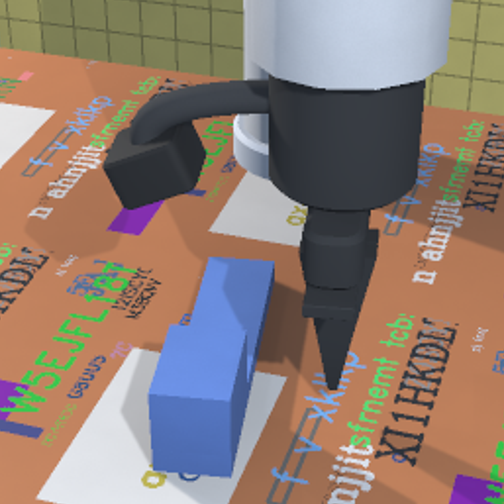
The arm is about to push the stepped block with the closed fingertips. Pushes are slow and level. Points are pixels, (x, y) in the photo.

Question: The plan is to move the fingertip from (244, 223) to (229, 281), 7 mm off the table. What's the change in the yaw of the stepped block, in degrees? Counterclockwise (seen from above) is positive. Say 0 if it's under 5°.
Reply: 0
